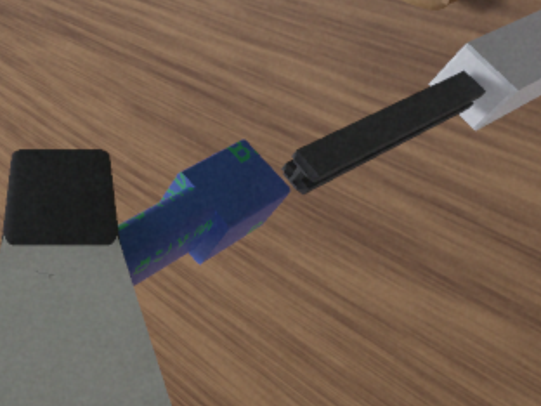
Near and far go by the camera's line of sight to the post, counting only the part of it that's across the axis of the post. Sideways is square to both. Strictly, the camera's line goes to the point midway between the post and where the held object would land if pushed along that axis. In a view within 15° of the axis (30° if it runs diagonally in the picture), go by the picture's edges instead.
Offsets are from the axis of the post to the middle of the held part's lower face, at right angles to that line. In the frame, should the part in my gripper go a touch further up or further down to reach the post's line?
down
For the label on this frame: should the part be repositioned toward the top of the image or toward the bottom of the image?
Bottom
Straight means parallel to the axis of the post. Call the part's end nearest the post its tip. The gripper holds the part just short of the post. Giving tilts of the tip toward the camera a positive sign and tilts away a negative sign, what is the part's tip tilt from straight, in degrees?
-3°
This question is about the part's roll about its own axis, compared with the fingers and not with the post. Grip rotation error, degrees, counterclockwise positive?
-28°
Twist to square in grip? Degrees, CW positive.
-28°
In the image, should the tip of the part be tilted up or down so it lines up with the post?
down
